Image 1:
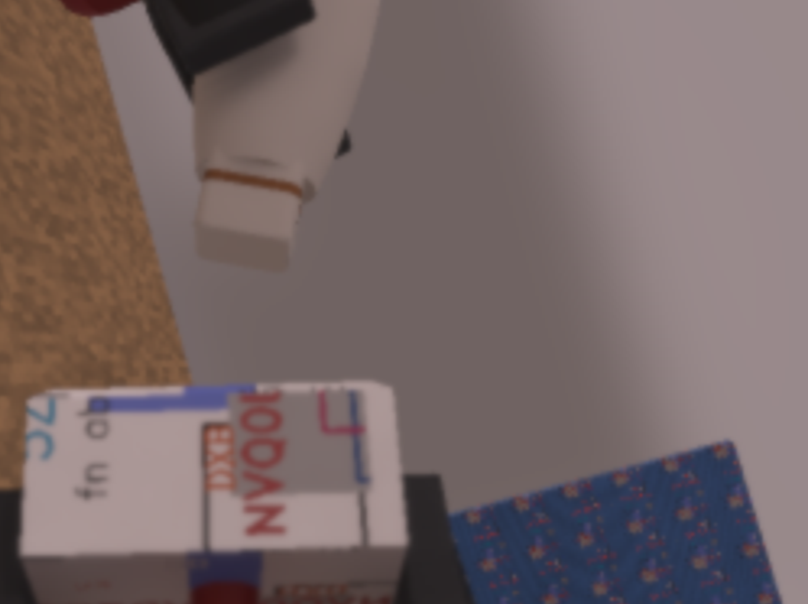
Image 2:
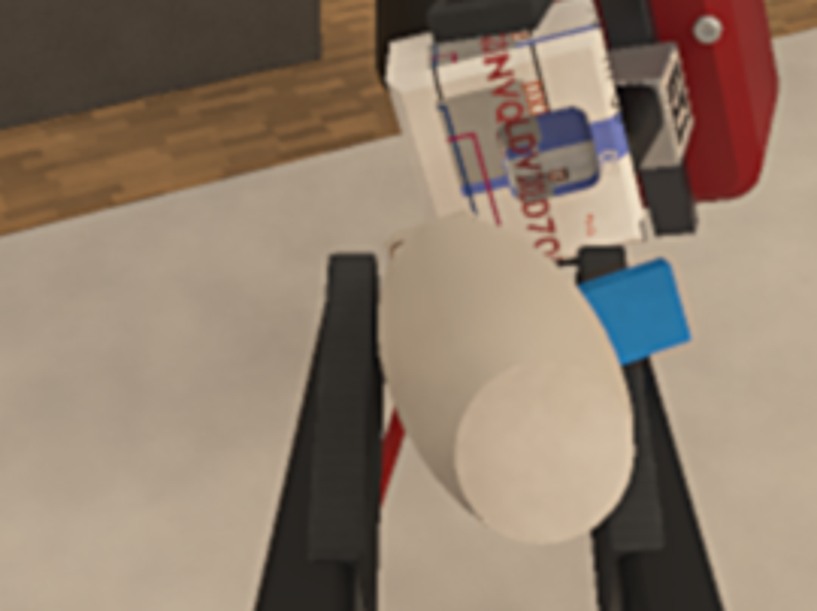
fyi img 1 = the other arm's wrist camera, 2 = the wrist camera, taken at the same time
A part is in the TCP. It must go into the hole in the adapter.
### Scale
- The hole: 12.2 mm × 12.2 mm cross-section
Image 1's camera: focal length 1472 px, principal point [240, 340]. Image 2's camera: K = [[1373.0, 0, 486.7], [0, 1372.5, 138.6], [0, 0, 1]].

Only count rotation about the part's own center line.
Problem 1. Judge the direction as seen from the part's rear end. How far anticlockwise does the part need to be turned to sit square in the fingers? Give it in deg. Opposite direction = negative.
-15
